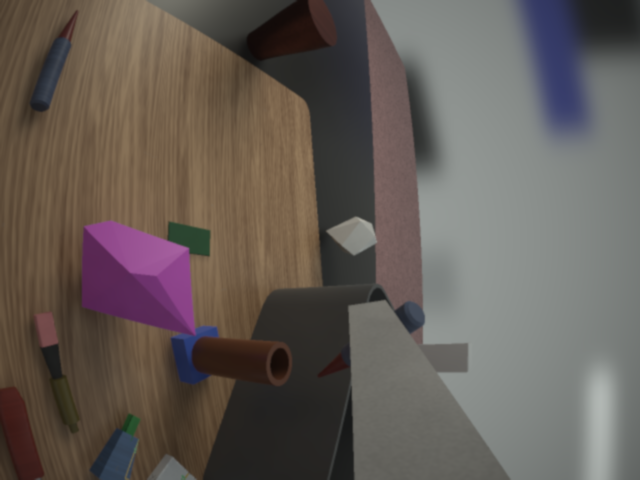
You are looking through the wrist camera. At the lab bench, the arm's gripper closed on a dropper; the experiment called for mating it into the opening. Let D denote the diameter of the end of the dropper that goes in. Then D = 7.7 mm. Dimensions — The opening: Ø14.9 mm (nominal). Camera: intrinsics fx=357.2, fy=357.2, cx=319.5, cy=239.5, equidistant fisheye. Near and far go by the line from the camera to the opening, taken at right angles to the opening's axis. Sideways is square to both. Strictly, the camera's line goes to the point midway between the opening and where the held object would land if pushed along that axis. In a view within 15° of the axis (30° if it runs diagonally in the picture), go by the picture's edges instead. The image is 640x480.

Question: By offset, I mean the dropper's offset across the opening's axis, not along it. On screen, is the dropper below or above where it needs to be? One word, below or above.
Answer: below
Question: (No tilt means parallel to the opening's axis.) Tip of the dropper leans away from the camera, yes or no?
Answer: Yes
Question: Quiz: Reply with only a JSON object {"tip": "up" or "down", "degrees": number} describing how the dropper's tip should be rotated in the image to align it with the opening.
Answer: {"tip": "up", "degrees": 23}
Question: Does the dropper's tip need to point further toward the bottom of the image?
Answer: No
